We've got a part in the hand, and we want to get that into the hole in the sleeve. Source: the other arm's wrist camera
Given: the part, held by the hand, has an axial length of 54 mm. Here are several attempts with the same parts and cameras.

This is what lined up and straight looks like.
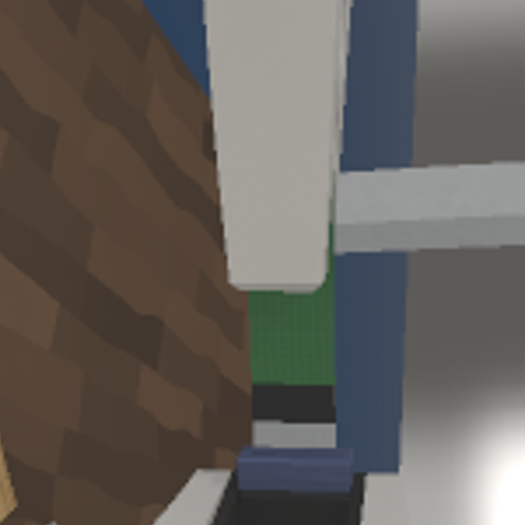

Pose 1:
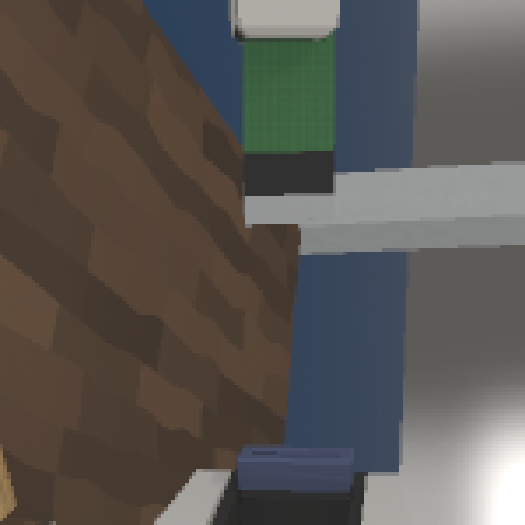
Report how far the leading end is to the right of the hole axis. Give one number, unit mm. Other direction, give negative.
-0.2
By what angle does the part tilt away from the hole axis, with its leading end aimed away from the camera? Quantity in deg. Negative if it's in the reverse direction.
0
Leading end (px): [288, 223]
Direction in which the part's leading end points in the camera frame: [-0.01, 0.97, 0.23]

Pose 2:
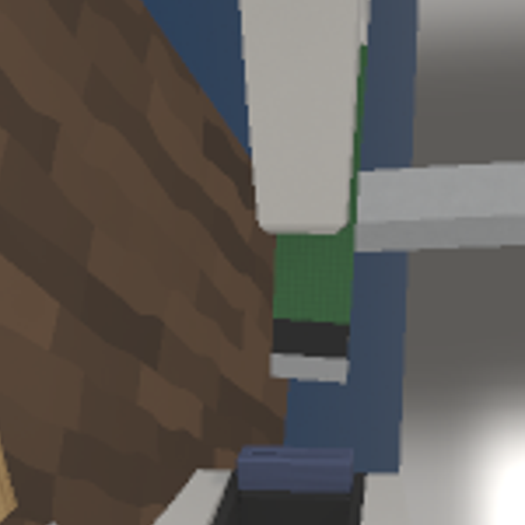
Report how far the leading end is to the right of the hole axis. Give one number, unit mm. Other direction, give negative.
2.5
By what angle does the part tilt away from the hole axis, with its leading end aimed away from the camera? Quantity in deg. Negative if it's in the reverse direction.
3
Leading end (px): [309, 378]
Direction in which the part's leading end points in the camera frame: [-0.08, 0.96, 0.28]

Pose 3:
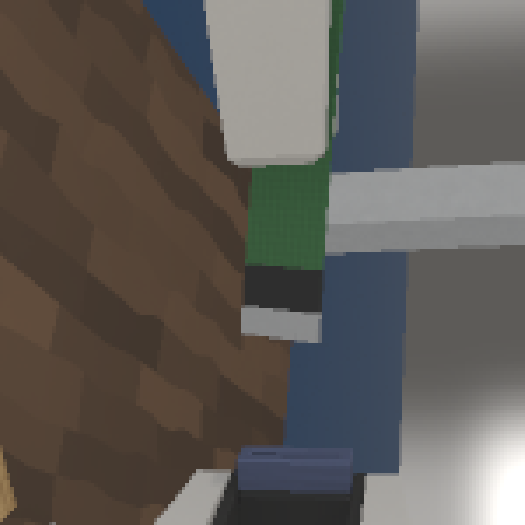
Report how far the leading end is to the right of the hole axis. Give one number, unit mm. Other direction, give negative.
-1.8
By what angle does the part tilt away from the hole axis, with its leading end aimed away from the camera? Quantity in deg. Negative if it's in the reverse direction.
-8
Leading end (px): [279, 337]
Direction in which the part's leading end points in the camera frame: [-0.07, 0.99, 0.09]

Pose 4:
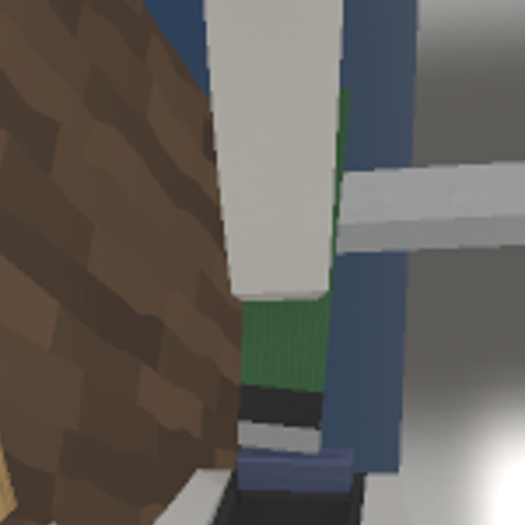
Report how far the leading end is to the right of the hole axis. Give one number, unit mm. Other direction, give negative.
-2.5
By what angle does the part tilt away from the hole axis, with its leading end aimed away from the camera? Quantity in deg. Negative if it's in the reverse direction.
5
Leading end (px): [278, 448]
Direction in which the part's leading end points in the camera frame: [-0.11, 0.95, 0.30]
